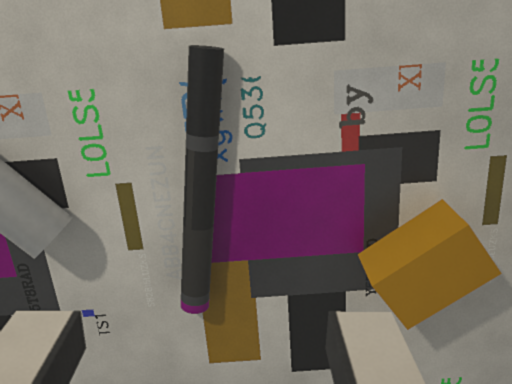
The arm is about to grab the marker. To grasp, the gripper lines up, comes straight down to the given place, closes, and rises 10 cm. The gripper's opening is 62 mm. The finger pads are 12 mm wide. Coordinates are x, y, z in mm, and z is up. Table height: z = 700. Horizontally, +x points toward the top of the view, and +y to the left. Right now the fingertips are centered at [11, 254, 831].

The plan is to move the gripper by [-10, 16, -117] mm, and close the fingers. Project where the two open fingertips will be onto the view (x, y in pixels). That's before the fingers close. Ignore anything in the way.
[131, 194] and [256, 195]

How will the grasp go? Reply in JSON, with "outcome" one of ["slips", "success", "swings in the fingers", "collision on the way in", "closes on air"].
{"outcome": "slips"}
